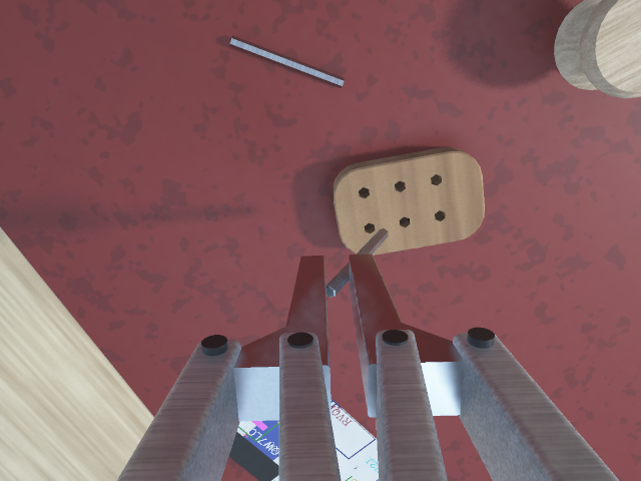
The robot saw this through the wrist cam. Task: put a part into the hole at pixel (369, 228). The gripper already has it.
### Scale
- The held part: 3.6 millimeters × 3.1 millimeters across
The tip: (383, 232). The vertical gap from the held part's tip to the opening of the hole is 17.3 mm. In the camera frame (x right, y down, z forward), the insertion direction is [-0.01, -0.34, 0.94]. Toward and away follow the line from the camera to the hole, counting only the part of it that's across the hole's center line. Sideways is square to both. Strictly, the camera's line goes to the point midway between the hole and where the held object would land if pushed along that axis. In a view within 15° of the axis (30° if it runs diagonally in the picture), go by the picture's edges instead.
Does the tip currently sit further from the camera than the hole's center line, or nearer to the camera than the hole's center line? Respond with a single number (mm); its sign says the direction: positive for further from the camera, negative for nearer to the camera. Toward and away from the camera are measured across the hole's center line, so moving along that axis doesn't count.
-2.9
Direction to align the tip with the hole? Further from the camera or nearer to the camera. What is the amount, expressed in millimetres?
2.9 mm further
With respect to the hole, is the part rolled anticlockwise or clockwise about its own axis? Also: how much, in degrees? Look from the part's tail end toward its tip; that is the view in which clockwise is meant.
9° clockwise
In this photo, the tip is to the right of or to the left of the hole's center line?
right
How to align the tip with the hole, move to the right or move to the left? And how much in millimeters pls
4.0 mm left
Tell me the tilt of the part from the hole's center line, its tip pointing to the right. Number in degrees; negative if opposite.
29
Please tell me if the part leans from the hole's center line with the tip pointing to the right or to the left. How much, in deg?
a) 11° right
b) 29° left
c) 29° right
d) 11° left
c
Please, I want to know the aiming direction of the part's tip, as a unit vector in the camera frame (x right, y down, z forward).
[0.46, -0.40, 0.79]
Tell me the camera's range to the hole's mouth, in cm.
17.8 cm
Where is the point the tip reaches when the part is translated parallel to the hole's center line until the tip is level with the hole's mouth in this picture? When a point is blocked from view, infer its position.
(377, 217)
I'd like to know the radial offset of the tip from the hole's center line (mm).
4.9
